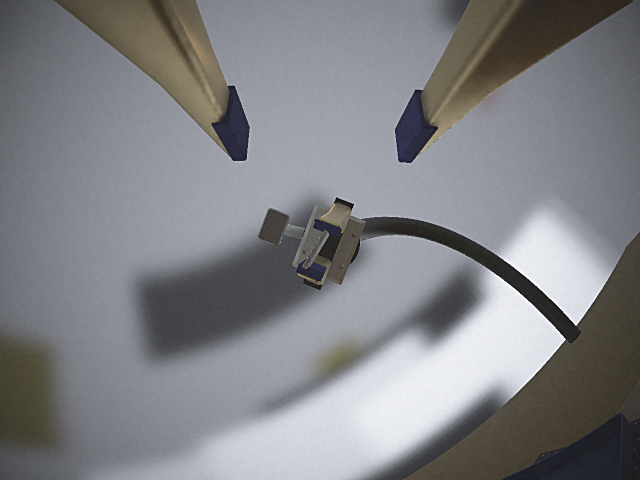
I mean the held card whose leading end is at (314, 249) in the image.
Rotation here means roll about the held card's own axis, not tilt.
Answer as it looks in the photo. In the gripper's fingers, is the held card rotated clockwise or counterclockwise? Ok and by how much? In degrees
clockwise, 9.7°

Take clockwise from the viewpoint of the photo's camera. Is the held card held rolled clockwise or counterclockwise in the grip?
clockwise

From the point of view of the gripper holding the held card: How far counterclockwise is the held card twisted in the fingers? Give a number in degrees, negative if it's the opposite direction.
9.7
